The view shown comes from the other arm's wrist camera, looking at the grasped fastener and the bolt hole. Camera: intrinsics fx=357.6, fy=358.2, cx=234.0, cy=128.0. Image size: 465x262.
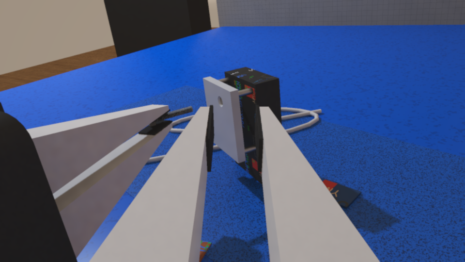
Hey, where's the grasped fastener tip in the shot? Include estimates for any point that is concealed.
[191, 108]
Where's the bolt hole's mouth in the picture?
[220, 101]
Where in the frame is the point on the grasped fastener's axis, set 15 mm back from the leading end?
[173, 114]
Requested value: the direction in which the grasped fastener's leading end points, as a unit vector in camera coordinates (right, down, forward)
[0.88, -0.27, 0.39]
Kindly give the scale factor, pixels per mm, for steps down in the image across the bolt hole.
1.3
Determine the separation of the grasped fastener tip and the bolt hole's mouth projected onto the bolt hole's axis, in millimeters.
24.0
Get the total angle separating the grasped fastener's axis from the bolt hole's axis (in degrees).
0
